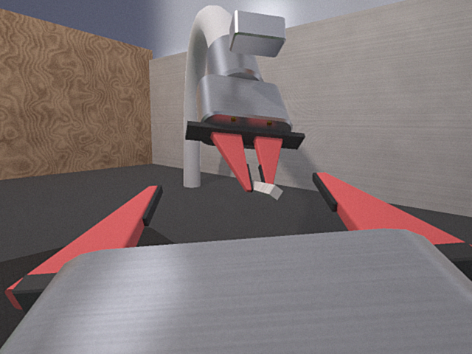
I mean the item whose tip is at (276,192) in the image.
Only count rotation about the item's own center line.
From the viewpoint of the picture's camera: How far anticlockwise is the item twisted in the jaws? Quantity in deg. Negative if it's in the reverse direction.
-32

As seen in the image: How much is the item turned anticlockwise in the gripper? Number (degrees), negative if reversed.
-32
